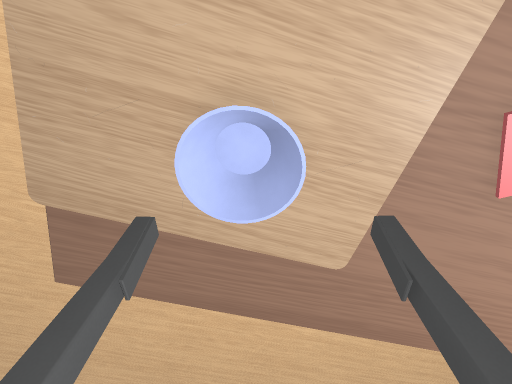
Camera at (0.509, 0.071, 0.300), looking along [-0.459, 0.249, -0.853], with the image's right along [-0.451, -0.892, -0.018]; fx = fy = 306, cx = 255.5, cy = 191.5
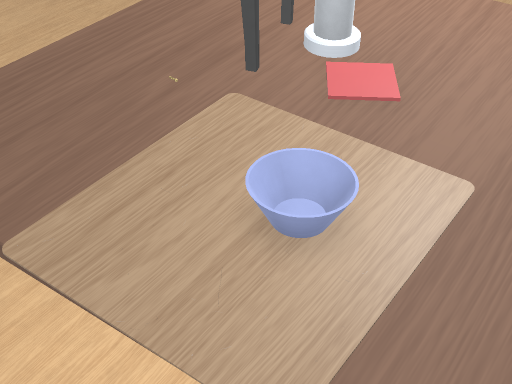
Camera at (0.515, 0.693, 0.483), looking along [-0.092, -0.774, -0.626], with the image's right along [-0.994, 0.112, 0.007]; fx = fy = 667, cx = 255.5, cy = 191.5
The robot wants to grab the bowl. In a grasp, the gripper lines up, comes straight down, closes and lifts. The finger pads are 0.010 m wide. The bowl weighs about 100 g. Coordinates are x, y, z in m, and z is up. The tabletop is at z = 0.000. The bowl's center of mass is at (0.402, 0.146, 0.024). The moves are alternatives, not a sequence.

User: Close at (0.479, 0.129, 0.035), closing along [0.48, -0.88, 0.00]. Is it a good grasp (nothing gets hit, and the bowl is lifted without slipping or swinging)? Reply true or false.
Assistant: false

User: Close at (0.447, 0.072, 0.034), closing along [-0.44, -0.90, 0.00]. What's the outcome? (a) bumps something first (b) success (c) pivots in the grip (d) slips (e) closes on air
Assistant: e
